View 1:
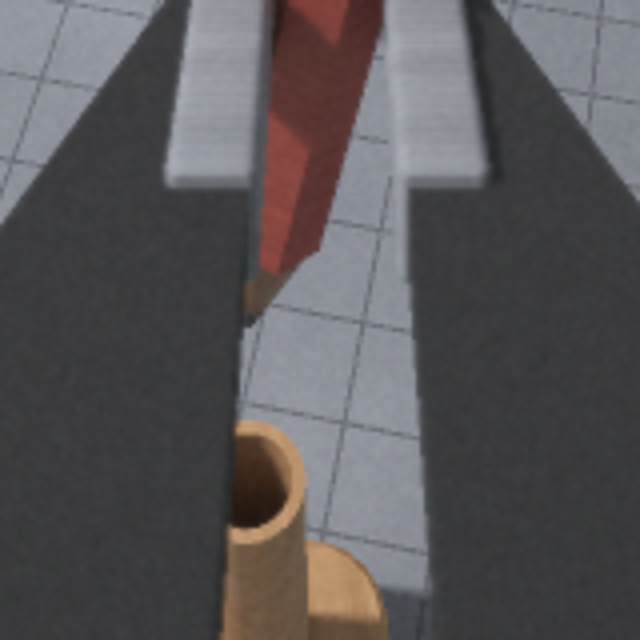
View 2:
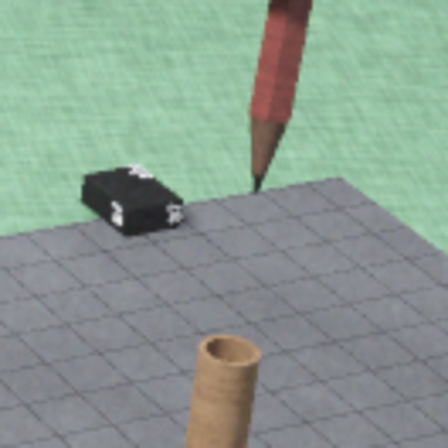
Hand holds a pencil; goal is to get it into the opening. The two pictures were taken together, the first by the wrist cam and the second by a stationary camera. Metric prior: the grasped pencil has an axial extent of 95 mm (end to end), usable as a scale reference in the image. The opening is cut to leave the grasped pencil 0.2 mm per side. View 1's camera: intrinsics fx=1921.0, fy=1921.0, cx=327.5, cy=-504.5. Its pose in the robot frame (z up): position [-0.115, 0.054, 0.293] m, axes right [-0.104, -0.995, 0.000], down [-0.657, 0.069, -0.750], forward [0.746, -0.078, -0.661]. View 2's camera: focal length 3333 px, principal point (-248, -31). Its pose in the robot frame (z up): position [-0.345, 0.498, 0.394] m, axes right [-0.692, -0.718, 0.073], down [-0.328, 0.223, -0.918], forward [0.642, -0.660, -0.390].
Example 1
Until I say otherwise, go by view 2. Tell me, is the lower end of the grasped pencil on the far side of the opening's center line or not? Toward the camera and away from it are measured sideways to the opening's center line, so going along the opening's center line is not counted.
Yes

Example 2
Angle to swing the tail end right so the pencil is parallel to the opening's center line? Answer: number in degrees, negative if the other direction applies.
-2

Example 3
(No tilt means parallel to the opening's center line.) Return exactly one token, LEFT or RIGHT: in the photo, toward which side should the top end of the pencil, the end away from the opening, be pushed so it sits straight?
LEFT

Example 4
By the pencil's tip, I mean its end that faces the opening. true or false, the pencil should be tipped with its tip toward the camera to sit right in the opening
false

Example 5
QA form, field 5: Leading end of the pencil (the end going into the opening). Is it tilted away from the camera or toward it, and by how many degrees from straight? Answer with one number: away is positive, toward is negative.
-10°

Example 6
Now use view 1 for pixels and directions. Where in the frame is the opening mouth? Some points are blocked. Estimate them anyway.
(246, 480)

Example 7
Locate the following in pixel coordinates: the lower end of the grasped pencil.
(248, 324)

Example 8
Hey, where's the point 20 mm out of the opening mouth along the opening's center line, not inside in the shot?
(240, 386)

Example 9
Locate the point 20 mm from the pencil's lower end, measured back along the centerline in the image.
(283, 185)

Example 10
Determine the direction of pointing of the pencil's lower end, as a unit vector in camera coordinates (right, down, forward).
[-0.16, 0.80, 0.58]

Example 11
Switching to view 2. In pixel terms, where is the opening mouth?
(229, 350)

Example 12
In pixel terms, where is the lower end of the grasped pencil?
(255, 193)

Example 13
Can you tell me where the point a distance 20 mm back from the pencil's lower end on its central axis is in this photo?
(275, 84)

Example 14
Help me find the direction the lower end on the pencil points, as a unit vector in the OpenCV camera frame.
[-0.14, 0.96, 0.23]

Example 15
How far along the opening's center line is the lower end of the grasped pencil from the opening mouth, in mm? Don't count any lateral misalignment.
31 mm

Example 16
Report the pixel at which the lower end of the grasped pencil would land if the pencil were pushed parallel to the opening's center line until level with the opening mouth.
(232, 348)

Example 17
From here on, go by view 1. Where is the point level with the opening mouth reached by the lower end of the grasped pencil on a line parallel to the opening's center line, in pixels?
(257, 477)

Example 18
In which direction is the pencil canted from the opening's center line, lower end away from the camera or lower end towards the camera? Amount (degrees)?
4° towards

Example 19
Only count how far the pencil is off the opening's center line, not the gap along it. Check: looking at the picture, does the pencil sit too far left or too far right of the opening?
Too far right

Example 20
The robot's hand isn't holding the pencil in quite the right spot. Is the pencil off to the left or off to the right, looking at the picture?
It's off to the right.
